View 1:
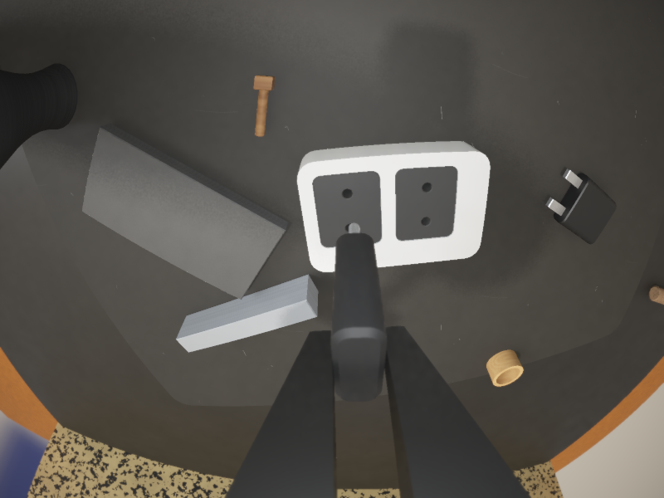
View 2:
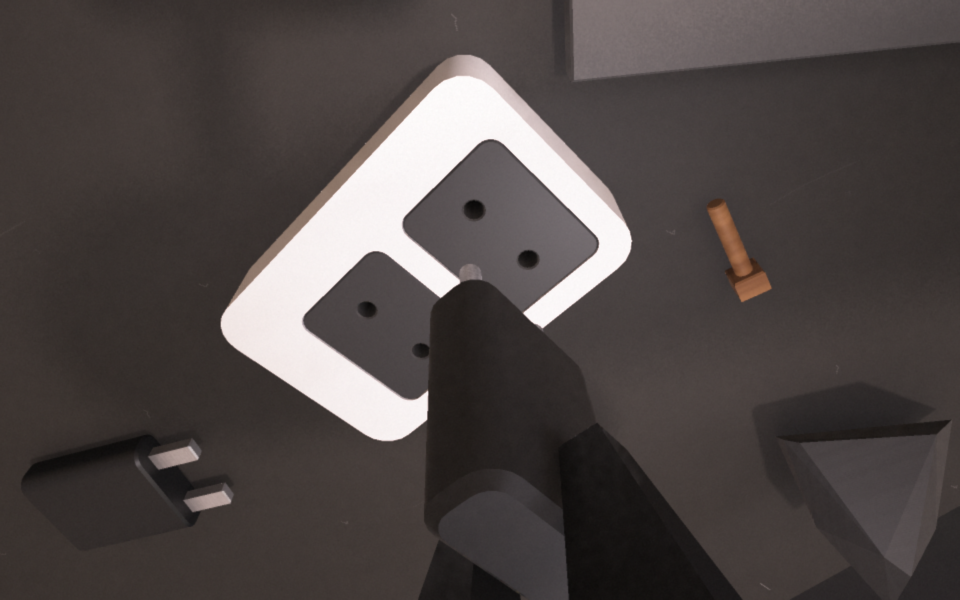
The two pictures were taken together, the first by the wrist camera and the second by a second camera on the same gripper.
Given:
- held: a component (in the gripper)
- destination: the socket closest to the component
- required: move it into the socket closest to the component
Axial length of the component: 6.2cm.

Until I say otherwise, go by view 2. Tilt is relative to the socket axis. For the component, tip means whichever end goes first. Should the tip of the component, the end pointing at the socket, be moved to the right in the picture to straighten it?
Yes
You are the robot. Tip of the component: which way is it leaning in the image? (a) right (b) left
b
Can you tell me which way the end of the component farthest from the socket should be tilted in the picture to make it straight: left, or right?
Left
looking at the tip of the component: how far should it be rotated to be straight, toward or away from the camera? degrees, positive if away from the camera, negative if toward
-2°
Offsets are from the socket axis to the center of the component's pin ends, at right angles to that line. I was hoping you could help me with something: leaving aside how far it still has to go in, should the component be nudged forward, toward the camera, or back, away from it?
back
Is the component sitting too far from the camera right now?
No
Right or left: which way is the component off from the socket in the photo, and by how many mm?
Left, 1 mm
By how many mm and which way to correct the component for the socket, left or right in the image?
1 mm right
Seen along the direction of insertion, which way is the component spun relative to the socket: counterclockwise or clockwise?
It's spun clockwise.
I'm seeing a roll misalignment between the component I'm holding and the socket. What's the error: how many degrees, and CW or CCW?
3° CW
